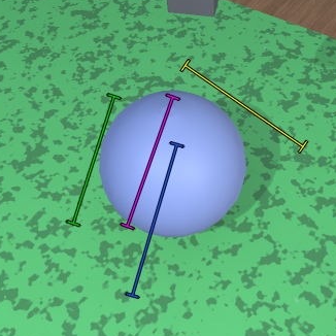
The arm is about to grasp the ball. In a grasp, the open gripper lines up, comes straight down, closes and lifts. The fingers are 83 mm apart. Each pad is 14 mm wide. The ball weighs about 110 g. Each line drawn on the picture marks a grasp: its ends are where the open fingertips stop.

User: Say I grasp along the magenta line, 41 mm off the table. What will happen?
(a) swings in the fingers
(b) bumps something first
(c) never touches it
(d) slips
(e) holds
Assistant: e
